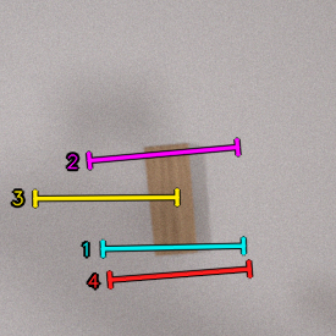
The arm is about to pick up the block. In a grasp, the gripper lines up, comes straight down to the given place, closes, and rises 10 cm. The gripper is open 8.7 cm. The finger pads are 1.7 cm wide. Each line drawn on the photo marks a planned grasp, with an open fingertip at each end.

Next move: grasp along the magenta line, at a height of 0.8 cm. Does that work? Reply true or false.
true
